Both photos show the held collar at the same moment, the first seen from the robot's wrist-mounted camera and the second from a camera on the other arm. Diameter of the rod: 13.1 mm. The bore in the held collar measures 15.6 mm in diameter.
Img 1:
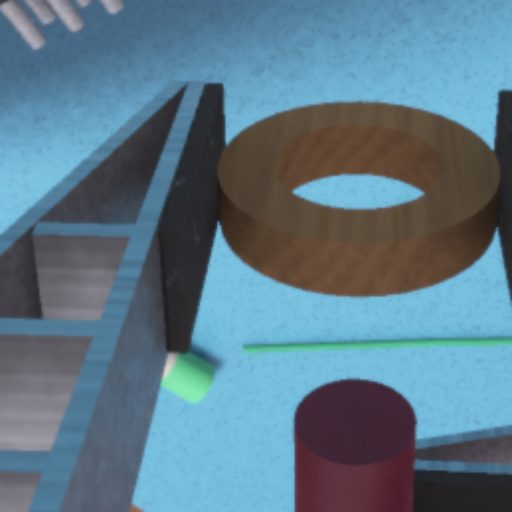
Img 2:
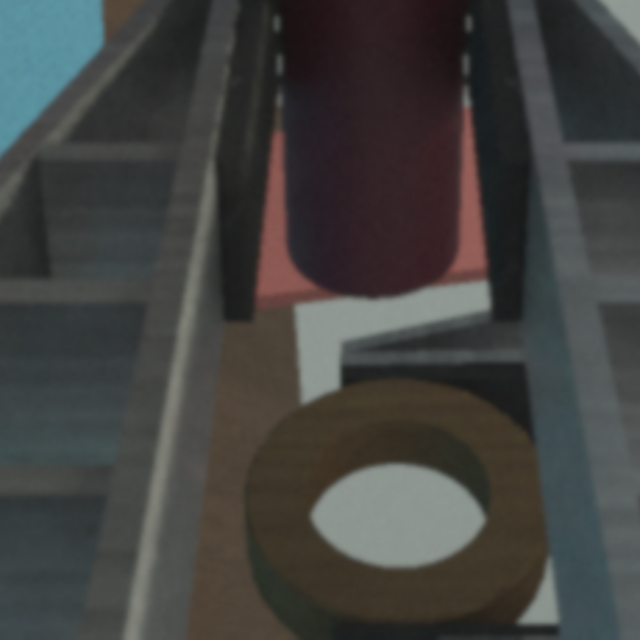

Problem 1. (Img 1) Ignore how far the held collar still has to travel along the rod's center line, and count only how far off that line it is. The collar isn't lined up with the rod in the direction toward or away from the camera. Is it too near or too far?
Too near

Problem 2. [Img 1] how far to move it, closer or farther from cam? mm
farther, 2.1 mm

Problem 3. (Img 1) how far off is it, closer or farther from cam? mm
closer, 2.1 mm
